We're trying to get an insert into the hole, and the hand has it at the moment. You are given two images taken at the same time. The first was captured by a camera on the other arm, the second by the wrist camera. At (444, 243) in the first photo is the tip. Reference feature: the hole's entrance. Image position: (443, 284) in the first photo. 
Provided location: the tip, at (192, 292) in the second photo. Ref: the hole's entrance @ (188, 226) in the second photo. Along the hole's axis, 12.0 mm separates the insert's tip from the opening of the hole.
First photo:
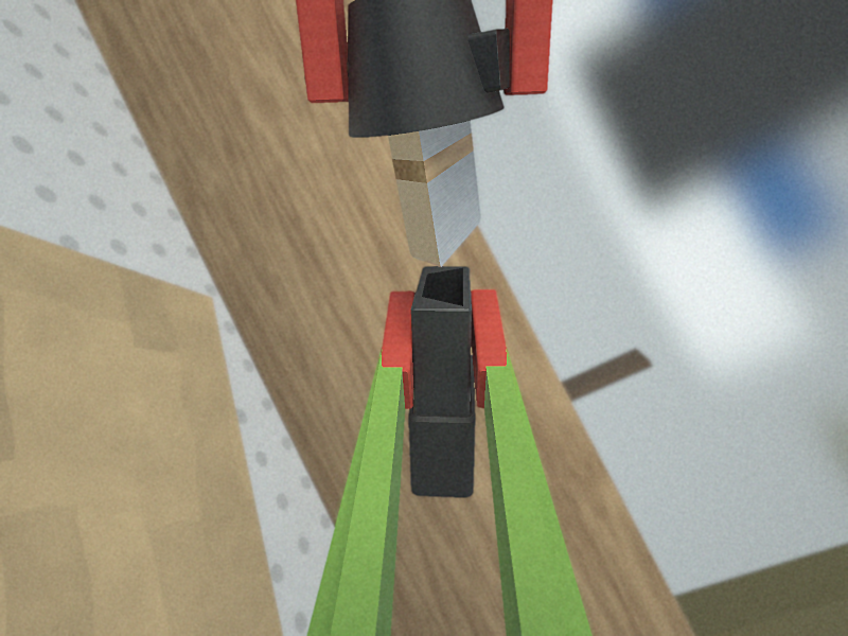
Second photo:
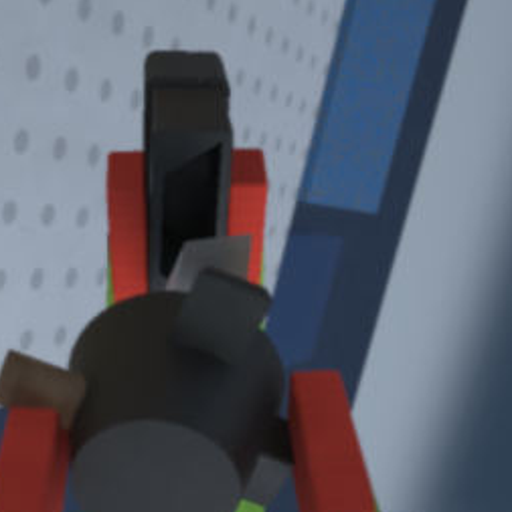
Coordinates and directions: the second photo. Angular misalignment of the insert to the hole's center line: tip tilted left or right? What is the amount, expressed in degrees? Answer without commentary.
right, 9°
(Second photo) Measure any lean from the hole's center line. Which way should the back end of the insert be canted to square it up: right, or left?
It should be canted right.
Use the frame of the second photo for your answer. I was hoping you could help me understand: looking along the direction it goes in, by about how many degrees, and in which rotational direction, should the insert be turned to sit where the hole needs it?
19° counterclockwise
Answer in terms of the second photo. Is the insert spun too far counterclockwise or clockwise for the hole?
Clockwise
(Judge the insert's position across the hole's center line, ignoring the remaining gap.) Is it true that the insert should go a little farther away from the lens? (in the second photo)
No
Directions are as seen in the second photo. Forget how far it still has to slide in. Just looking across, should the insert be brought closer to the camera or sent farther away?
closer
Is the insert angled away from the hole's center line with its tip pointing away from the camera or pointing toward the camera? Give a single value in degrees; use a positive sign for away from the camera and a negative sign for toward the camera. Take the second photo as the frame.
-5
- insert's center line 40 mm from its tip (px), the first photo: (413, 40)
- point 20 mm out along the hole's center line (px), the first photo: (443, 202)
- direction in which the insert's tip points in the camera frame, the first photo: [0.16, 0.88, 0.46]
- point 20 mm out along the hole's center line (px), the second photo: (193, 276)
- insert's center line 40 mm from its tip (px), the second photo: (161, 450)
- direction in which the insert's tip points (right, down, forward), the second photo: [0.15, -0.63, 0.76]
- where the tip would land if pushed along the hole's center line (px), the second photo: (189, 262)
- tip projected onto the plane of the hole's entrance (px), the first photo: (444, 293)
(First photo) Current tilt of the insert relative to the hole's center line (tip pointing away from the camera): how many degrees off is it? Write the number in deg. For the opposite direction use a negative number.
+6
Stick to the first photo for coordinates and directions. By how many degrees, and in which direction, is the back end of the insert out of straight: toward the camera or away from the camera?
6°, toward the camera
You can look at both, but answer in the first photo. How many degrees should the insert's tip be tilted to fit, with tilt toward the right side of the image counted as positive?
-8°
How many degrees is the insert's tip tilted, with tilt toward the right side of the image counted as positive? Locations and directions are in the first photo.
8°
